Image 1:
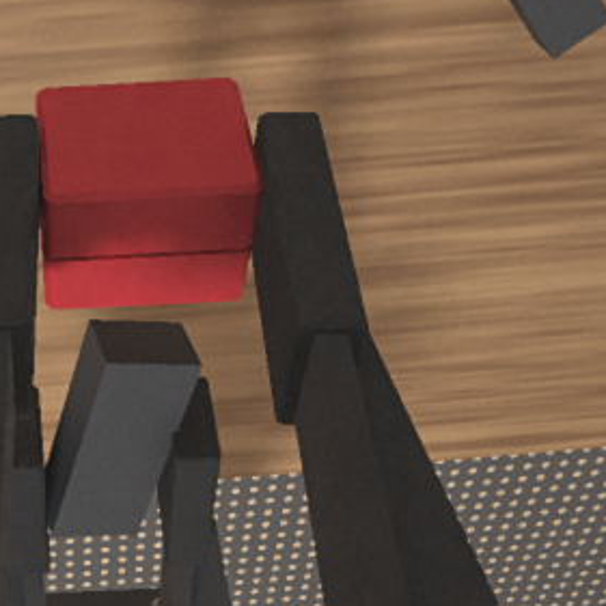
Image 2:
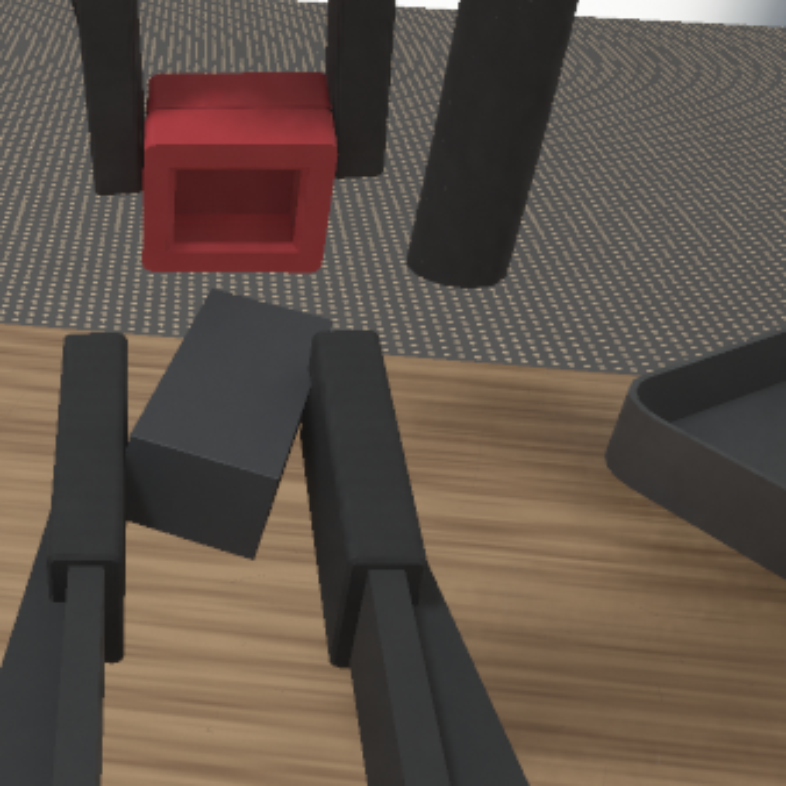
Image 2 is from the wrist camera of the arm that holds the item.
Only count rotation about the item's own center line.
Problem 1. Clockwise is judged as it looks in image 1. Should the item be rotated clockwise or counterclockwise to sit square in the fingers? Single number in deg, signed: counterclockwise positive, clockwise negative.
-10

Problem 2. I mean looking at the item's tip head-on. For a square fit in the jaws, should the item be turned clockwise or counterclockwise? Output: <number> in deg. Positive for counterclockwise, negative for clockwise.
-10
